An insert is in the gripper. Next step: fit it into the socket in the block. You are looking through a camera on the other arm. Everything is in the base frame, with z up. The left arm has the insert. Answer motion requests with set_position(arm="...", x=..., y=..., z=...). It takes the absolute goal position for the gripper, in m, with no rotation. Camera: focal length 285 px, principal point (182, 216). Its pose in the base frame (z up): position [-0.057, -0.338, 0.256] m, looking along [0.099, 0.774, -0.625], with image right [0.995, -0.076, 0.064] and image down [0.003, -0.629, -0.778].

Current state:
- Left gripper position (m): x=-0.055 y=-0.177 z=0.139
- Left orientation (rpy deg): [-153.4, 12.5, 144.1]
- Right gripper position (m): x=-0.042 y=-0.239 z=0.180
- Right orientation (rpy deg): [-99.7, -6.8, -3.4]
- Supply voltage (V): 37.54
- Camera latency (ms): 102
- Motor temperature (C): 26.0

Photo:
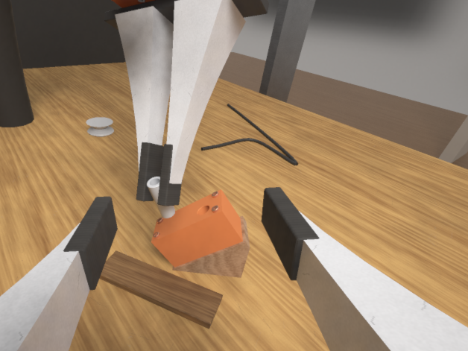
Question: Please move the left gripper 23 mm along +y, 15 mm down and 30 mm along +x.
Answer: set_position(arm="left", x=-0.025, y=-0.154, z=0.124)
